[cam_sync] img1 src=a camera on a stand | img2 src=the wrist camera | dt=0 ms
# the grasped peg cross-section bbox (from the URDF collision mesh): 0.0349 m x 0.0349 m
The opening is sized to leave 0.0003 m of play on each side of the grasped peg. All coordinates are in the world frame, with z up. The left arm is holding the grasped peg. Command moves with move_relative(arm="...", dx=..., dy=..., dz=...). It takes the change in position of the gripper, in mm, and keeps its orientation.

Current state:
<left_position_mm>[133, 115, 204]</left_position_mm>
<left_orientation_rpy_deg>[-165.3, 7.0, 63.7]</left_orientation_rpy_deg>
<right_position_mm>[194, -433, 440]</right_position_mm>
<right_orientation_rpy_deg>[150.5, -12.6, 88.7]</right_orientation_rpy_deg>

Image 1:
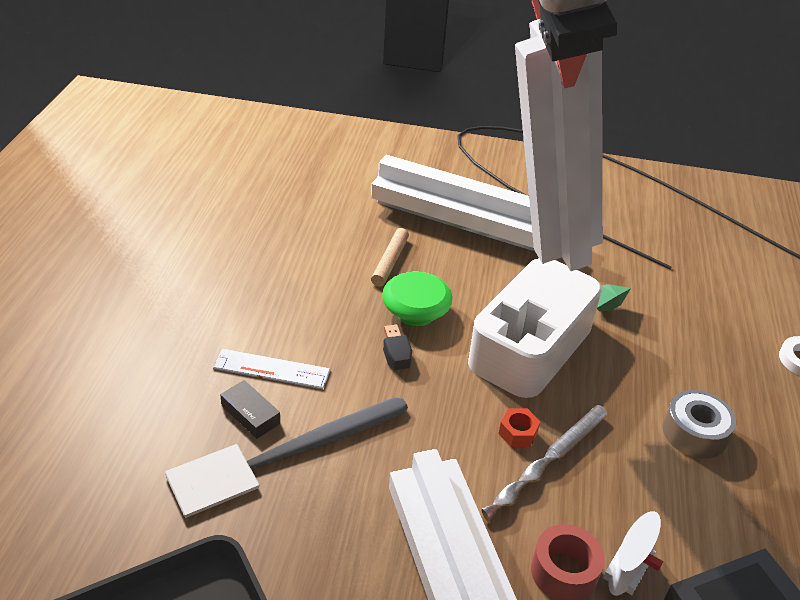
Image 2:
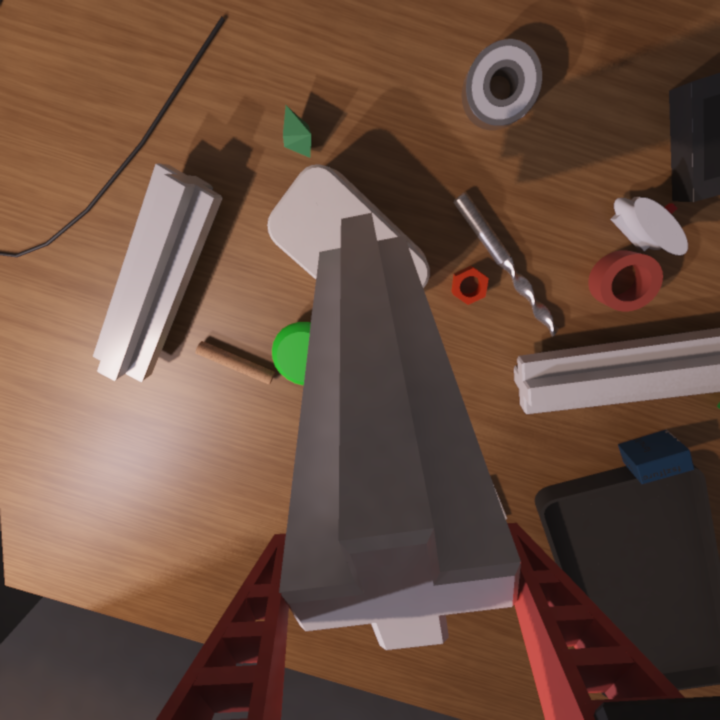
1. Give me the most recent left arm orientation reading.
[-165.3, 7.0, 63.7]

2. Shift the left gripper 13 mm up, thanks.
move_relative(arm="left", dx=0, dy=0, dz=13)
